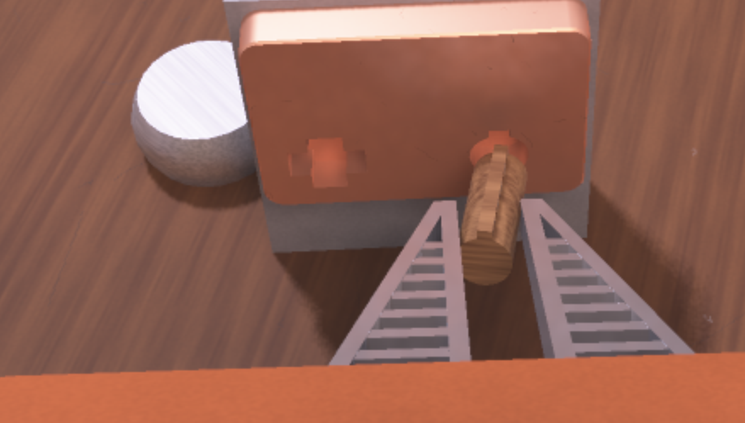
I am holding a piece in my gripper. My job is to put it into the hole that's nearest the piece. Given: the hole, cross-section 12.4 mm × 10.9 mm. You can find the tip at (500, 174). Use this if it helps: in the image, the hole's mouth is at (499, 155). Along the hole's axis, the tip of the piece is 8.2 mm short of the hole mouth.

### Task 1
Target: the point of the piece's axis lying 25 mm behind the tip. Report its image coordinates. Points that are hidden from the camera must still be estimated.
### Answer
(483, 261)
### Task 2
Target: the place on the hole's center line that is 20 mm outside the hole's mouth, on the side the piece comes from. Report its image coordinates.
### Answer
(505, 244)
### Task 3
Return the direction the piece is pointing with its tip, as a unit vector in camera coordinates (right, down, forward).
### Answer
[0.11, -0.50, 0.86]
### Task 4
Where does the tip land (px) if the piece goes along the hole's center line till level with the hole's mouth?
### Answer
(497, 138)
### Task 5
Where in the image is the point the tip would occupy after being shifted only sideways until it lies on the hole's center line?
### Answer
(501, 190)
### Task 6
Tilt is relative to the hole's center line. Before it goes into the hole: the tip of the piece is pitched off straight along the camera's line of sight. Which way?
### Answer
Away from the lens
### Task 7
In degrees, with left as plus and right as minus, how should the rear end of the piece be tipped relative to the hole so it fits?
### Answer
-9°
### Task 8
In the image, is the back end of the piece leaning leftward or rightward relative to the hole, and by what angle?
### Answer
Leftward, 9°
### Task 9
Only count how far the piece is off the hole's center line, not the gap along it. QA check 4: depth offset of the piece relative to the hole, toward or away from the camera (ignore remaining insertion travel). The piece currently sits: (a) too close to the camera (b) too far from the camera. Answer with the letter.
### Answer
a
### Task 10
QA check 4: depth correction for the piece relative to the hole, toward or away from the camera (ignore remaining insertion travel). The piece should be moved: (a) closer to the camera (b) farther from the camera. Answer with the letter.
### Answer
b
